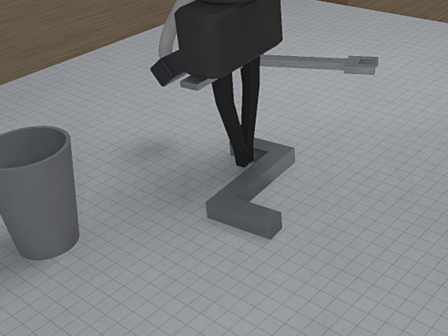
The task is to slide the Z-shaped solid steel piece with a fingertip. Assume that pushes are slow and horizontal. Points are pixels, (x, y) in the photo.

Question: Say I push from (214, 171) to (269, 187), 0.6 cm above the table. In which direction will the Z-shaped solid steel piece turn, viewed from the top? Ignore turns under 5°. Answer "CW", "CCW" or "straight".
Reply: straight
